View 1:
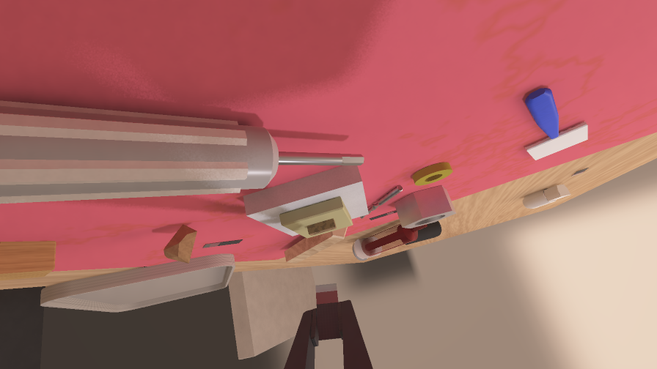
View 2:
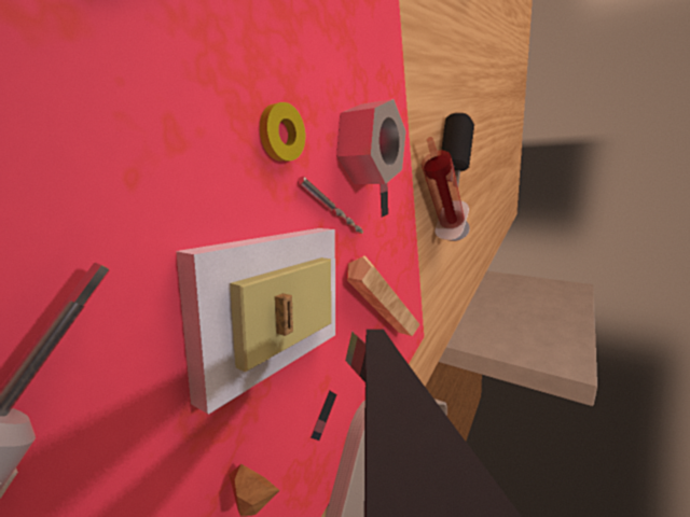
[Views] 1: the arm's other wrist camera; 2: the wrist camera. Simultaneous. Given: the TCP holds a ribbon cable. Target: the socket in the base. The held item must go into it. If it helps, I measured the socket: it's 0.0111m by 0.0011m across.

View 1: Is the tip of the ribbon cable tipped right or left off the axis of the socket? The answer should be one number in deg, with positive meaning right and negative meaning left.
8
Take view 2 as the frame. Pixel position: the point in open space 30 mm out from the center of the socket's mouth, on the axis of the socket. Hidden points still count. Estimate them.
[358, 335]
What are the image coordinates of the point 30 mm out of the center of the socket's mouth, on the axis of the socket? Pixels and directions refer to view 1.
[337, 289]
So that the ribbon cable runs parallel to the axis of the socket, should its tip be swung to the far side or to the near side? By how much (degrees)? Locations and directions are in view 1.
Near side, 30°
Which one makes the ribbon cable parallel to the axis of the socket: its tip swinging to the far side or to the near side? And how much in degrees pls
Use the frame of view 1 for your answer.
Near side, 30°
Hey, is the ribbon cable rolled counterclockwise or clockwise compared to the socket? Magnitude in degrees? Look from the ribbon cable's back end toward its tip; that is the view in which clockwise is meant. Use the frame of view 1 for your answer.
Clockwise, 11°
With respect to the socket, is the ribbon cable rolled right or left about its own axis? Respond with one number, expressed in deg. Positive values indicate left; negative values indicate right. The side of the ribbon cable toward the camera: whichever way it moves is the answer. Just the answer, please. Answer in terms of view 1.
-11
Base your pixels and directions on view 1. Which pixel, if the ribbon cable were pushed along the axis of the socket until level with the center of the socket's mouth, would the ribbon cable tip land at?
[314, 234]
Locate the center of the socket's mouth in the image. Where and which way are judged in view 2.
[289, 315]
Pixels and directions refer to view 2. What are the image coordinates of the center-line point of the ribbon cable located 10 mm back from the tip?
[363, 361]
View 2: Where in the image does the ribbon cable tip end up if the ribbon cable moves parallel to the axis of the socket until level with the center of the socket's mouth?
[290, 328]
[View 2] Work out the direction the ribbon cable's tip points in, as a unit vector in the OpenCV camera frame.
[-0.43, -0.23, 0.87]
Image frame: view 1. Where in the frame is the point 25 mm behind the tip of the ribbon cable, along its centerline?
[329, 336]
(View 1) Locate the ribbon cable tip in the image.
[326, 284]
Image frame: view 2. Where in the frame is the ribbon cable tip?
[349, 346]
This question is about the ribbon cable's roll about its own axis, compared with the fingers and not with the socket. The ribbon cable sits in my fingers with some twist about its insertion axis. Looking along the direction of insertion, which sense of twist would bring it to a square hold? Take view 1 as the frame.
Counterclockwise
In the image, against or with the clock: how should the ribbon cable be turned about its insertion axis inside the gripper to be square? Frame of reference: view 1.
against the clock
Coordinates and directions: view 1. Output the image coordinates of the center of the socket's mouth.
[322, 231]
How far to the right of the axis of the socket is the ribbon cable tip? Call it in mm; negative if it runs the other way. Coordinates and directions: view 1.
-5
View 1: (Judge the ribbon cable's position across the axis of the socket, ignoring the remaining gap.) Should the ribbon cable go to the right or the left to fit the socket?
It should go to the right.
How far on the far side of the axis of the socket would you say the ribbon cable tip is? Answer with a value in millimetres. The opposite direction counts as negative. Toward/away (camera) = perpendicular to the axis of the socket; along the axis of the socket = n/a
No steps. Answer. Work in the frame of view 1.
1
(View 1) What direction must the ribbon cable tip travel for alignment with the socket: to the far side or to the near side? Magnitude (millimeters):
Near side, 1 mm
